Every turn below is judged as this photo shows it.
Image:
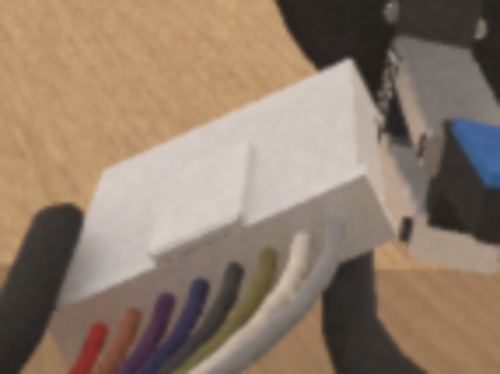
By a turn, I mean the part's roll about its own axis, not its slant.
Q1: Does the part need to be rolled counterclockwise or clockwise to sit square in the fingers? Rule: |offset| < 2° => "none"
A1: clockwise

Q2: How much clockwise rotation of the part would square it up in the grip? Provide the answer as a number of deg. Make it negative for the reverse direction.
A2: 25.7
